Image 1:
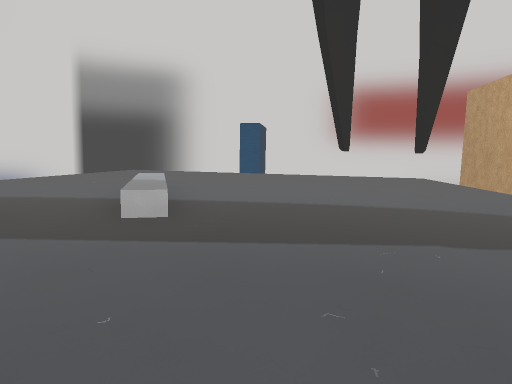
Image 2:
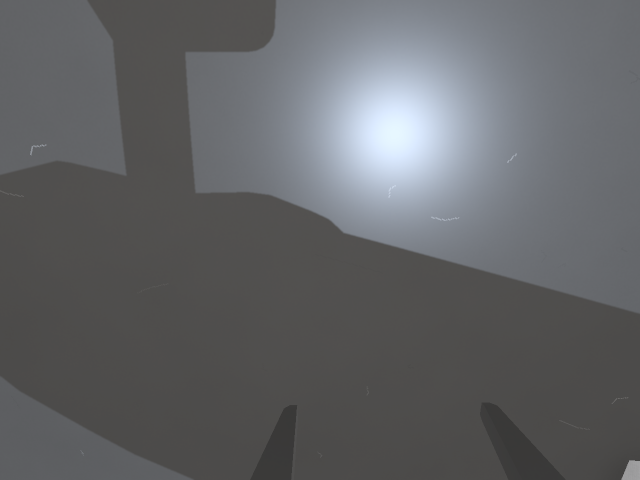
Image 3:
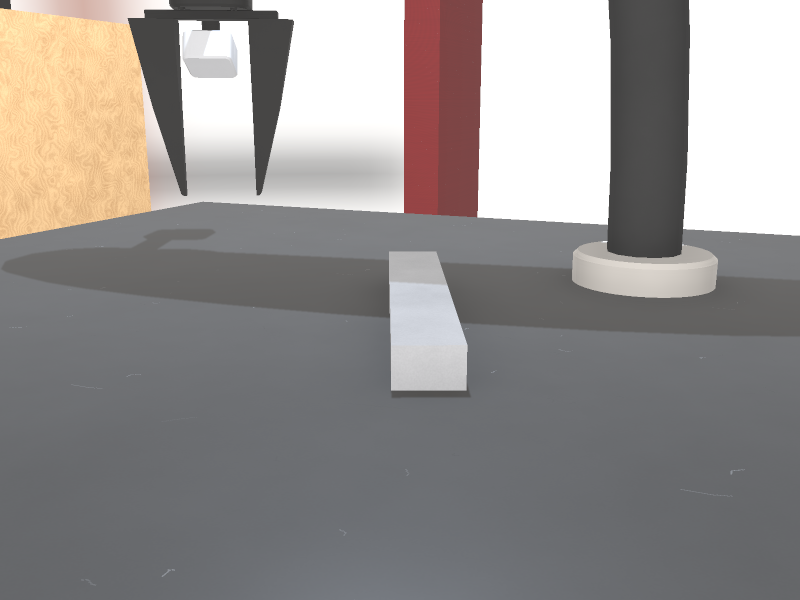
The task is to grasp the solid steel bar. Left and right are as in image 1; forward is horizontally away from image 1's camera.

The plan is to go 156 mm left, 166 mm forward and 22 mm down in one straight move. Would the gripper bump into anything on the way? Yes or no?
No
